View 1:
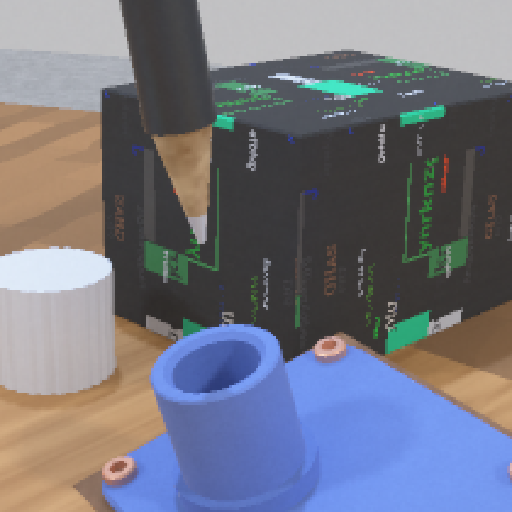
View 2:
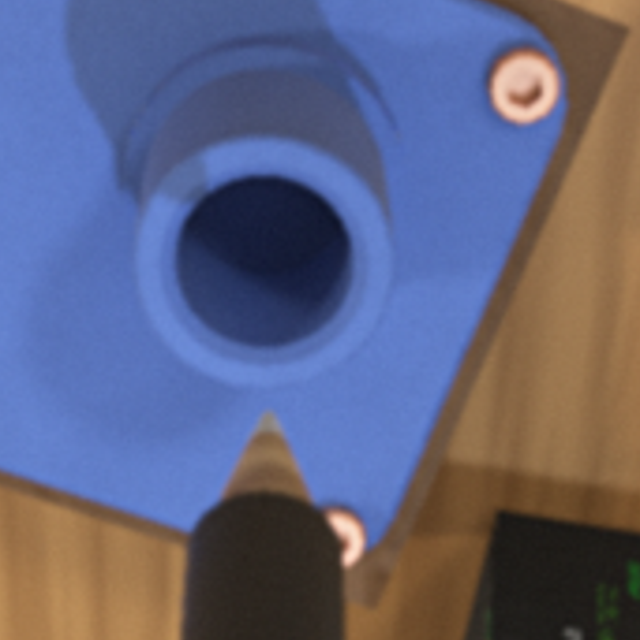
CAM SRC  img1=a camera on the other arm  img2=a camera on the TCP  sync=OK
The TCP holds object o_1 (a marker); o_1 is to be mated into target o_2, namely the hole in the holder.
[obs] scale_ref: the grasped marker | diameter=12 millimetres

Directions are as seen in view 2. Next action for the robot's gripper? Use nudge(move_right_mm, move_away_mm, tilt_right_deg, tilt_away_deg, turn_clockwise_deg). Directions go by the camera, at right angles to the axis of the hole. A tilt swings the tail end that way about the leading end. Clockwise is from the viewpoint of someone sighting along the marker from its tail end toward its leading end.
nudge(-0.6, -5.6, 0, -7, 0)
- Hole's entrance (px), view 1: (214, 361)
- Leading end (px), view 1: (201, 242)
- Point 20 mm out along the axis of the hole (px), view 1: (184, 262)
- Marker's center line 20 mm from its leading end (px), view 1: (181, 128)
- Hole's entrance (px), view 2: (264, 267)
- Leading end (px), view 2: (268, 417)
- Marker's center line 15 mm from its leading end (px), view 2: (266, 515)
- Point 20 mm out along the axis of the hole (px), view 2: (262, 350)
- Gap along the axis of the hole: 20.6 mm
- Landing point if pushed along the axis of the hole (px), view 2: (269, 327)
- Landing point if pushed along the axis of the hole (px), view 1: (231, 342)
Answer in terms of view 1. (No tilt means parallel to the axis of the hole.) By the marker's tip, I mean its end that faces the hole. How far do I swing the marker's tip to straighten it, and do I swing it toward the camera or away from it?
4.6°, away from the camera
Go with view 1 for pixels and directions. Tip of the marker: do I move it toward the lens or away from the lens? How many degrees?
Away from the lens, 4.6°
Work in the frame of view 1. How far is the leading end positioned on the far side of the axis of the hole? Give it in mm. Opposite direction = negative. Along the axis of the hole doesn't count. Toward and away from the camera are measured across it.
4.2
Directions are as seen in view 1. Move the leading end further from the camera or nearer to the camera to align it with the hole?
Nearer
